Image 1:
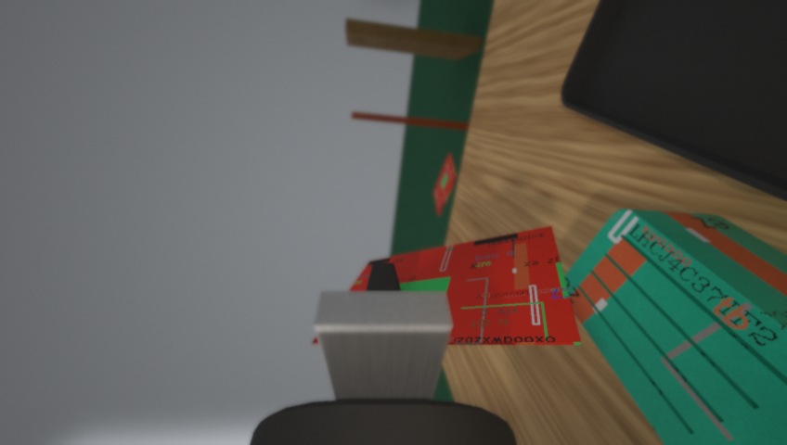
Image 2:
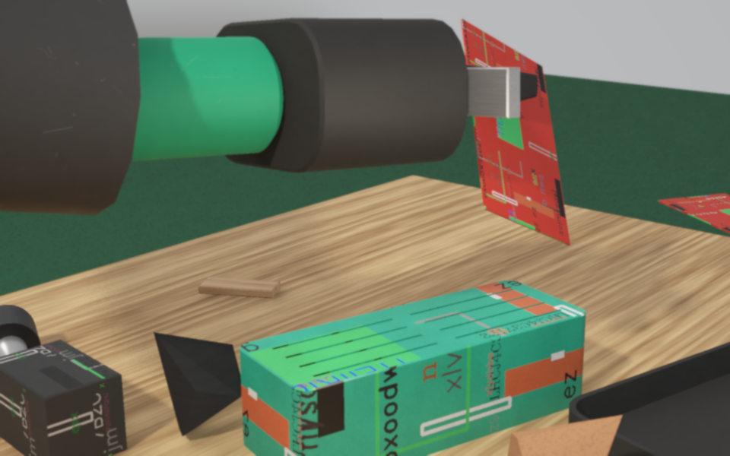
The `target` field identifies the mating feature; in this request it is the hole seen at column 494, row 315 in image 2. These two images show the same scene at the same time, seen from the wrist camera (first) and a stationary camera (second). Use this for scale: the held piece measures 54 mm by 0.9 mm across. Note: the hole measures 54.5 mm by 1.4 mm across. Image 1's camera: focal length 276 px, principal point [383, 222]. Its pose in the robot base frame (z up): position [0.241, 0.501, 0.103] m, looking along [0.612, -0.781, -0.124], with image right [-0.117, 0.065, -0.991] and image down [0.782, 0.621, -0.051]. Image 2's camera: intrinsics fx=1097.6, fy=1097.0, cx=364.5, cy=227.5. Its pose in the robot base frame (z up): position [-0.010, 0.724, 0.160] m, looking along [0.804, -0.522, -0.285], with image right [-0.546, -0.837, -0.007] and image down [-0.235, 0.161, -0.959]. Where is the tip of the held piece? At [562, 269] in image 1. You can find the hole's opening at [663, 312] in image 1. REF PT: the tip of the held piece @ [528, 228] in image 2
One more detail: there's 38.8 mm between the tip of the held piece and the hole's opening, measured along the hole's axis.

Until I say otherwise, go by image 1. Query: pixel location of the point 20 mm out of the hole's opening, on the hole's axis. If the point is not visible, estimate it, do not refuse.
[608, 312]
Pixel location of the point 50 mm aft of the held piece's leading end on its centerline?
[414, 287]
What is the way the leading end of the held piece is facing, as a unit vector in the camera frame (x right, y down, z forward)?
[0.83, -0.23, -0.51]
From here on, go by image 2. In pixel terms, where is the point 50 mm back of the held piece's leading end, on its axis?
[513, 117]
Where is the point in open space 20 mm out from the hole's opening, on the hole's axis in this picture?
[495, 268]
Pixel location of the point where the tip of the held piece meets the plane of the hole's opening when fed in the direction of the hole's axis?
[525, 321]
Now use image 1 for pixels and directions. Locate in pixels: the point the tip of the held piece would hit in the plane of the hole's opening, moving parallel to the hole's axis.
[674, 273]
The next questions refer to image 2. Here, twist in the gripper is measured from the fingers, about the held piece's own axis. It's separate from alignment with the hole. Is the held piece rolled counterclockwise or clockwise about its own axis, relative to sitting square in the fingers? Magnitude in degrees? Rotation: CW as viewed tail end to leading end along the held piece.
counterclockwise, 9°
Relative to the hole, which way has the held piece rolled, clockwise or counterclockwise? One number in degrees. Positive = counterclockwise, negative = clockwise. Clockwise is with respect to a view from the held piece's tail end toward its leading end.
13
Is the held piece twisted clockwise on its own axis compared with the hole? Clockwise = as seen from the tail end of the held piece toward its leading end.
no
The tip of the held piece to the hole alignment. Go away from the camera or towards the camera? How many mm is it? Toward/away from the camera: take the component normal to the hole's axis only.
away, 5.0 mm
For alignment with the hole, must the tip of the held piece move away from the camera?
yes
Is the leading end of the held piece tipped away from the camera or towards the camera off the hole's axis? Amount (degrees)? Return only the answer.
towards, 41°
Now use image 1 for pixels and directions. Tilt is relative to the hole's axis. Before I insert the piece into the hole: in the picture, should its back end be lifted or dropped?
Lifted
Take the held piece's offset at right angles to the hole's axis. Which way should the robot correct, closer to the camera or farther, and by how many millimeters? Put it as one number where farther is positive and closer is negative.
+5.5 mm
